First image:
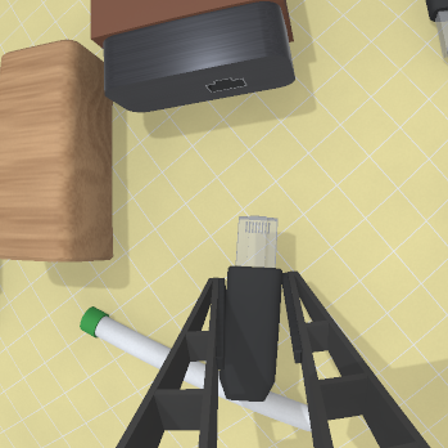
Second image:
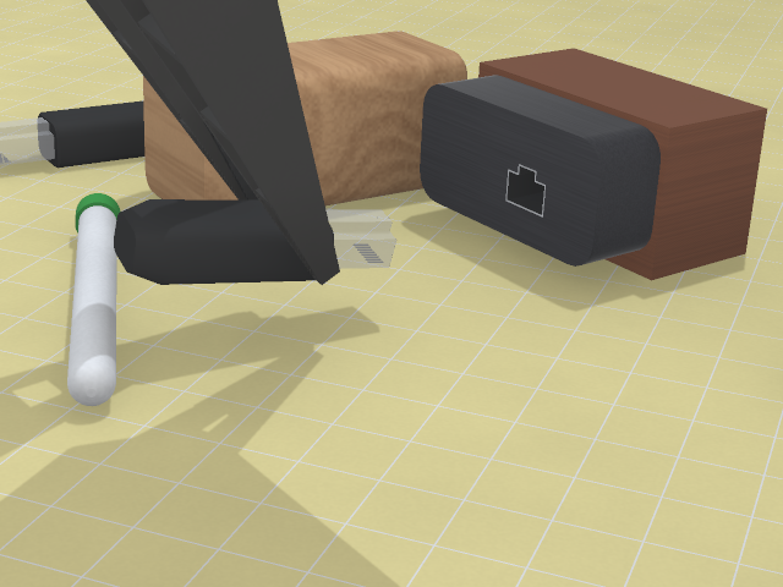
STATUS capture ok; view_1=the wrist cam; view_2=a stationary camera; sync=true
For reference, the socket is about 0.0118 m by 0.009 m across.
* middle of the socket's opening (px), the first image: (226, 85)
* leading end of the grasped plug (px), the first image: (258, 218)
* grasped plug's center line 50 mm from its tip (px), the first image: (246, 383)
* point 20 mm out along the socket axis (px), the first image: (233, 145)
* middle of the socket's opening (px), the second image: (525, 193)
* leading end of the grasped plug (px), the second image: (381, 239)
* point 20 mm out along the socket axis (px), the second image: (455, 208)
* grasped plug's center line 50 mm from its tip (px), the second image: (148, 241)
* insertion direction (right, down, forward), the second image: [0.80, -0.20, 0.56]
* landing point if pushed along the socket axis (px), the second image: (539, 203)
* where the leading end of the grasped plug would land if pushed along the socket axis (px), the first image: (241, 83)
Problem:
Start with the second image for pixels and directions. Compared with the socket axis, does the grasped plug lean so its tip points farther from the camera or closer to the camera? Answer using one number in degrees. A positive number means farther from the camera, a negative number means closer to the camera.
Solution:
-5
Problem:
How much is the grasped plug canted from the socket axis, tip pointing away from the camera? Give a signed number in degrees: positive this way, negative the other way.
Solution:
-5
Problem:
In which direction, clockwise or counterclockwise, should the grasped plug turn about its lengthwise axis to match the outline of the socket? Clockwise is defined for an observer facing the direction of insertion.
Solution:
counterclockwise
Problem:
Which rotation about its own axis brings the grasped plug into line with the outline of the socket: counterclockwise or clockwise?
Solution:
counterclockwise
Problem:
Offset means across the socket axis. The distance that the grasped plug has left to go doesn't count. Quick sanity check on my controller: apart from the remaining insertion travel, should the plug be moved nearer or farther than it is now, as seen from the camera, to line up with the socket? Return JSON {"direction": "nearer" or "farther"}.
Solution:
{"direction": "farther"}
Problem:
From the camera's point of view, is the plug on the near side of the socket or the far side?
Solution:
The near side.
